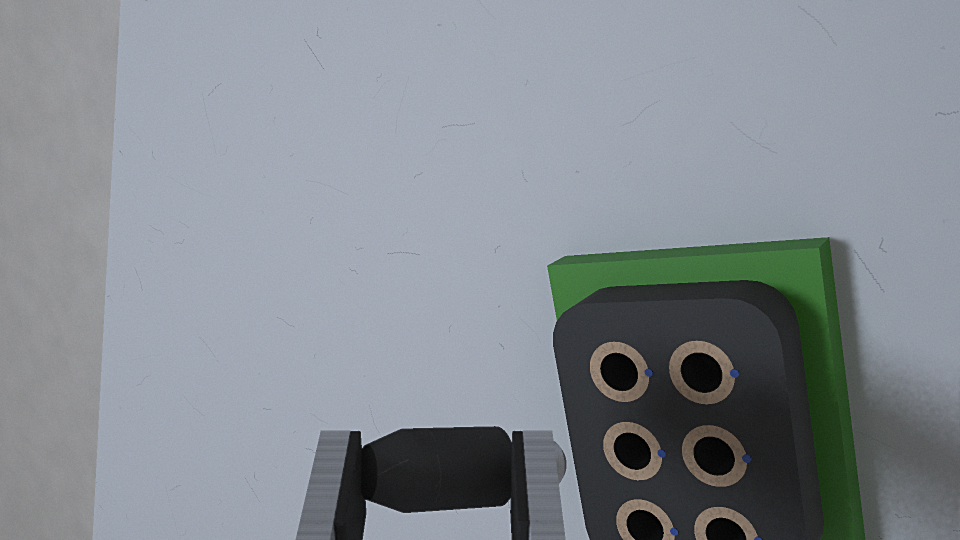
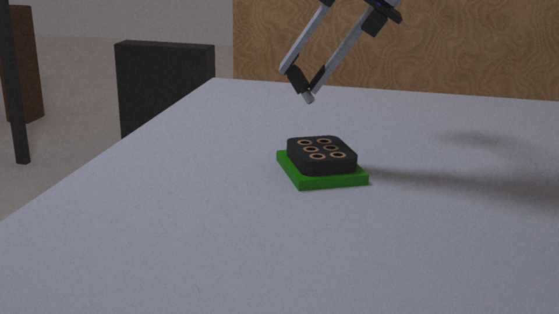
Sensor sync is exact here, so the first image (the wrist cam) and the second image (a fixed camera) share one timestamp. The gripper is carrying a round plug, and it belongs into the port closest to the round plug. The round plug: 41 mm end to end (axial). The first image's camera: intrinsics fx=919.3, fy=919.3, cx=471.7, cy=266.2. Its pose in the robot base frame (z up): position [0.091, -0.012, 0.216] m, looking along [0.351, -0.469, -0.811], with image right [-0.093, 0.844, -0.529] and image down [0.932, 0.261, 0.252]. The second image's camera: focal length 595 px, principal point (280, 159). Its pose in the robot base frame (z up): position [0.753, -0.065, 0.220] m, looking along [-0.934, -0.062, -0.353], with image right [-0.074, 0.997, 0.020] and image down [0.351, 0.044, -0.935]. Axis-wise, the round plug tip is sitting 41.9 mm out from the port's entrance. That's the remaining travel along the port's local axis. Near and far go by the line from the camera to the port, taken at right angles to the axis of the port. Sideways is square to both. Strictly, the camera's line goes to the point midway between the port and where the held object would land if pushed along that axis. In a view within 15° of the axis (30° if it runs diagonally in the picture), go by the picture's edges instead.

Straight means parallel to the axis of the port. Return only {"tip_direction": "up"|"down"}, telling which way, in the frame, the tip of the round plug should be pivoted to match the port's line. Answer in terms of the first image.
{"tip_direction": "up"}
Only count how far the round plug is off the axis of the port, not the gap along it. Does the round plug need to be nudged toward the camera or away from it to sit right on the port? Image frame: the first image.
Away from it
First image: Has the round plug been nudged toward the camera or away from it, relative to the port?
Toward it
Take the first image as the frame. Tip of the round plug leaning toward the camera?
Yes
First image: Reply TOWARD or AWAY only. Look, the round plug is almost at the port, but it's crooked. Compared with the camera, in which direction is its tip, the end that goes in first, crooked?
TOWARD
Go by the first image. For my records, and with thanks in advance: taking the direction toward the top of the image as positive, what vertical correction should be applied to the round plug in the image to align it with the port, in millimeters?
+6 mm
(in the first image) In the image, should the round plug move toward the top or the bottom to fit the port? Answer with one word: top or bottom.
top
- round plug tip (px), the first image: (557, 463)
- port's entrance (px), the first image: (619, 371)
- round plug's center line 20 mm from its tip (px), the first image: (469, 467)
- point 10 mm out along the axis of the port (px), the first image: (601, 386)
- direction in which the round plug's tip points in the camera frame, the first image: [0.89, 0.06, 0.46]
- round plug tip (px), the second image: (311, 102)
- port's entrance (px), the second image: (304, 142)
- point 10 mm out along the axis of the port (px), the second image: (305, 132)
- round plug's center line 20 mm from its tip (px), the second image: (301, 85)
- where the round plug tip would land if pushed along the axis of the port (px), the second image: (310, 143)
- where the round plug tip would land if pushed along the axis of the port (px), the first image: (637, 388)
